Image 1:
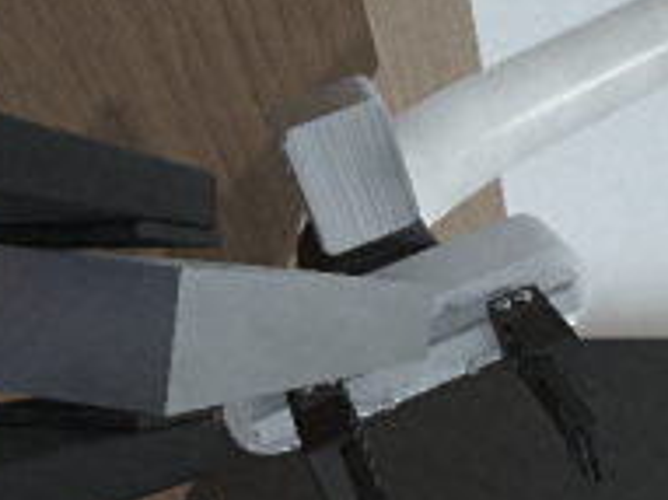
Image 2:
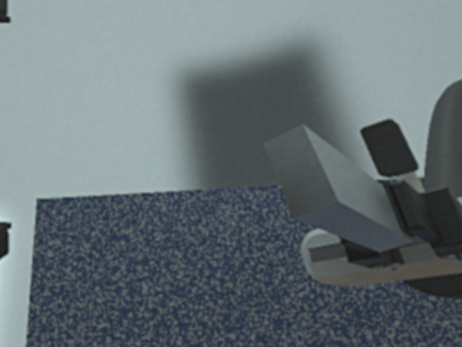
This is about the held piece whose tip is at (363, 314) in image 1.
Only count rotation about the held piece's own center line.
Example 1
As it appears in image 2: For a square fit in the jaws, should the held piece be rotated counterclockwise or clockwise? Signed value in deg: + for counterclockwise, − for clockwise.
-7

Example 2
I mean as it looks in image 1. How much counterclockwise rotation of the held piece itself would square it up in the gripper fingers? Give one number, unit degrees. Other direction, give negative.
+7

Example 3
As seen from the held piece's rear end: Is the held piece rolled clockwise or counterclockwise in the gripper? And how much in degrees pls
clockwise, 7°

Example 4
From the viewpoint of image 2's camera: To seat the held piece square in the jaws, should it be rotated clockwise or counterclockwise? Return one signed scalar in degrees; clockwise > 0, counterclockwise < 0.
+7
